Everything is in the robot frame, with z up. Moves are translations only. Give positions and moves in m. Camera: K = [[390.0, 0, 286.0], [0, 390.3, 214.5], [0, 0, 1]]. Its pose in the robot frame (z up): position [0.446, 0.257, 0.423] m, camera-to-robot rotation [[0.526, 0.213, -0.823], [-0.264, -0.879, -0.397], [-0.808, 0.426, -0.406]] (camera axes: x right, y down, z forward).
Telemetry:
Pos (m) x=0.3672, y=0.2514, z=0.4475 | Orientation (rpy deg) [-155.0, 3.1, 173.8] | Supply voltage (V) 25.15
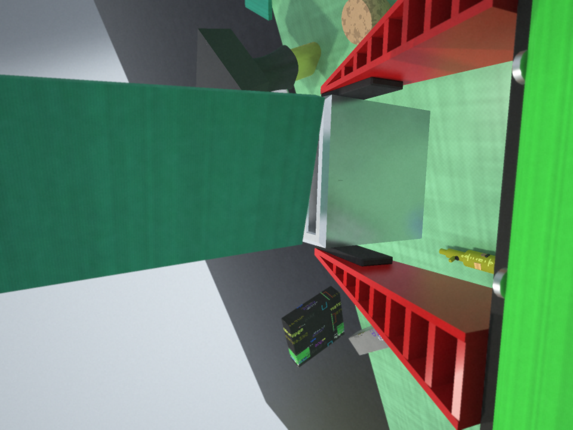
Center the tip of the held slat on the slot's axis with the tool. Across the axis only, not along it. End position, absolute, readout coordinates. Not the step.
x=0.3369, y=0.2471, z=0.4494
